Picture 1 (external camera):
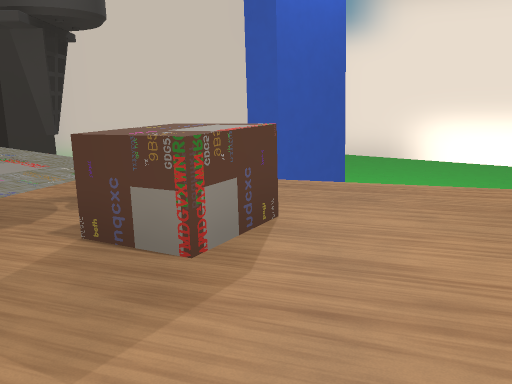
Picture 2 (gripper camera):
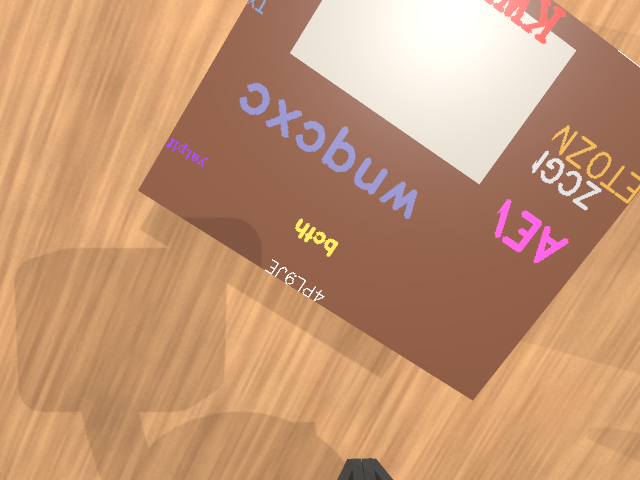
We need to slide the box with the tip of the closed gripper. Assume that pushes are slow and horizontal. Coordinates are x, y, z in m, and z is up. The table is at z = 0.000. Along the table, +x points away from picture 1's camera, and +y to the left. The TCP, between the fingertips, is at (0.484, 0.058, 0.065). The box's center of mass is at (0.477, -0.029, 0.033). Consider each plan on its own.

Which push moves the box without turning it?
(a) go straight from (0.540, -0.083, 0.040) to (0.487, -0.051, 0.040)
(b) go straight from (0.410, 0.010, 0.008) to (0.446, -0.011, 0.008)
(b)

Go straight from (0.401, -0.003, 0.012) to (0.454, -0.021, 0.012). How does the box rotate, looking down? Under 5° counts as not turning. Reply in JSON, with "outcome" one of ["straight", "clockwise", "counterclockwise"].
{"outcome": "straight"}
